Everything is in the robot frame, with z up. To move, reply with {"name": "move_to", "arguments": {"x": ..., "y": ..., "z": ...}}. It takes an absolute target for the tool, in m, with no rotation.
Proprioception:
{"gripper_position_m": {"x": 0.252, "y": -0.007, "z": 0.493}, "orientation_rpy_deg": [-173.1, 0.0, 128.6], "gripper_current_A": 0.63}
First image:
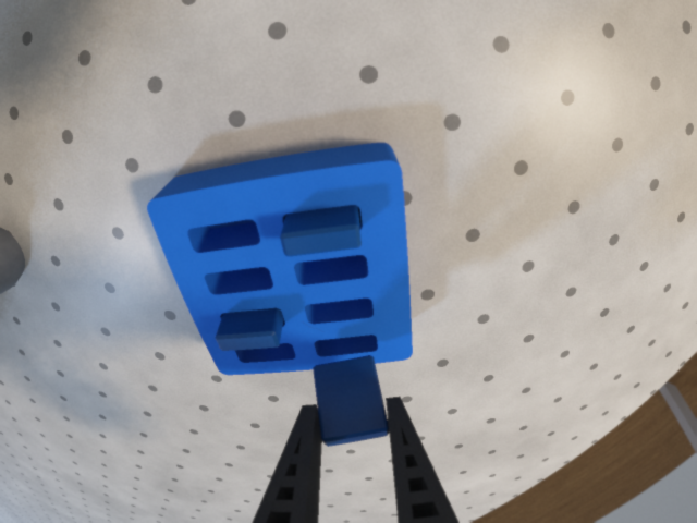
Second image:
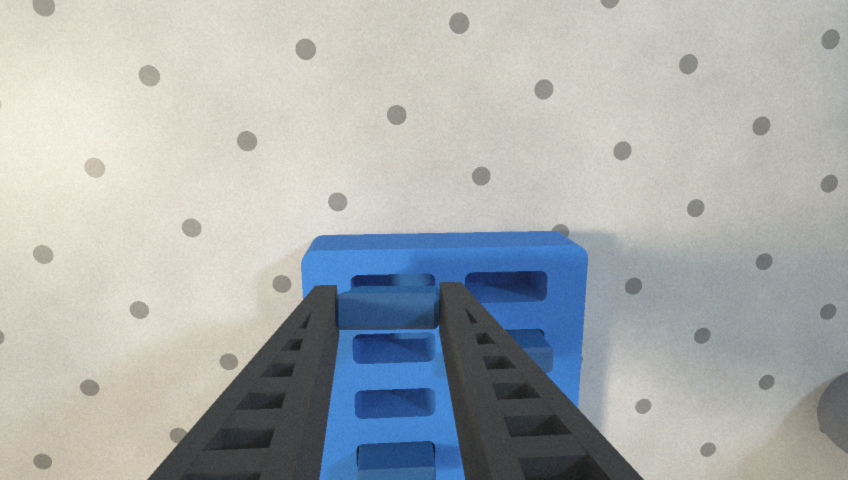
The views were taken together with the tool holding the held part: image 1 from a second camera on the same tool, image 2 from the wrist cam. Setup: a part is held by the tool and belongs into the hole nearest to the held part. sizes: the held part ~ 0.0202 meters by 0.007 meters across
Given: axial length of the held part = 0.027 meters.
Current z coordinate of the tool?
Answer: 0.493 m

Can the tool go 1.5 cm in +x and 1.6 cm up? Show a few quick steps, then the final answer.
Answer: Now at {"x": 0.252, "y": -0.007, "z": 0.493}
Move by {"x": 0.015, "y": 0.000, "z": 0.016}
x: 0.252 + 0.015 = 0.267
y: -0.007 + 0.000 = -0.007
z: 0.493 + 0.016 = 0.509
So: {"name": "move_to", "arguments": {"x": 0.267, "y": -0.007, "z": 0.509}}
